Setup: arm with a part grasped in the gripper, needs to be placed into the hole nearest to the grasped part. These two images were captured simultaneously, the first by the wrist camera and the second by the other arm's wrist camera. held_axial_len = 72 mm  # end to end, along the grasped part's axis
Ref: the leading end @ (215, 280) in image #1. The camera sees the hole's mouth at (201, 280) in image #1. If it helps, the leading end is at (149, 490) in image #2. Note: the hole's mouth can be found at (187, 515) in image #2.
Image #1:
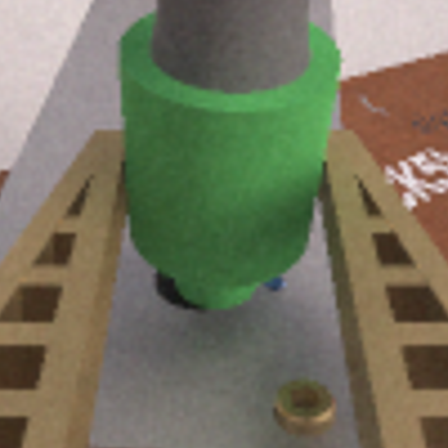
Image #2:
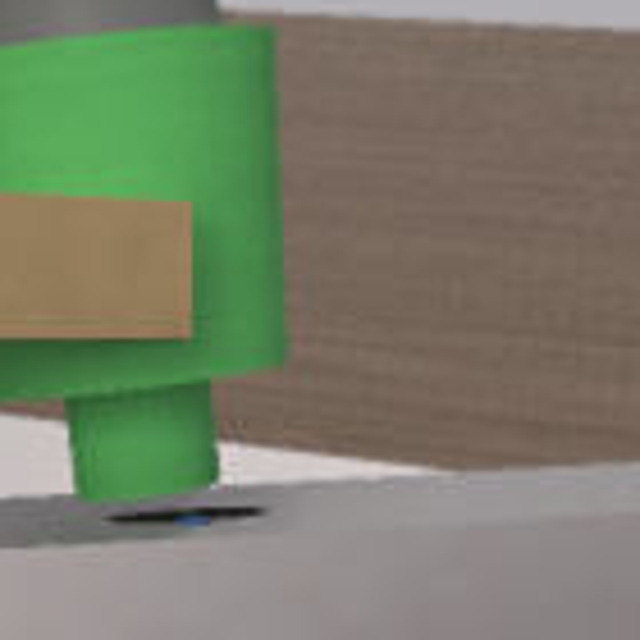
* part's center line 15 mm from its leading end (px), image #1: (223, 156)
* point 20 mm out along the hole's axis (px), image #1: (204, 109)
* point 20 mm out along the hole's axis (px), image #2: (174, 189)
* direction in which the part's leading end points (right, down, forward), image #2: [0.12, 0.99, -0.05]
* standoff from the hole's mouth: 1.8 mm
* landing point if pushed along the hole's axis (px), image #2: (150, 519)
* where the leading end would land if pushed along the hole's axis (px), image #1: (215, 295)

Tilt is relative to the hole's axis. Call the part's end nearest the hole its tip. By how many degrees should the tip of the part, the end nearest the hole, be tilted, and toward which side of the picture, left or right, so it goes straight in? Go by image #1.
1.7° to the right

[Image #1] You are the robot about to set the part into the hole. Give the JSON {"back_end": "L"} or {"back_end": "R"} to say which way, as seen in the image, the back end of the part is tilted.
{"back_end": "R"}

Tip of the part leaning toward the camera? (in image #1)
No

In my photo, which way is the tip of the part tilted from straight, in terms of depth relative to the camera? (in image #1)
Away from the camera

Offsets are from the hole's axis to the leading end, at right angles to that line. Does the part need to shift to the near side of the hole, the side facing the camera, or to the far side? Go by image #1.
far
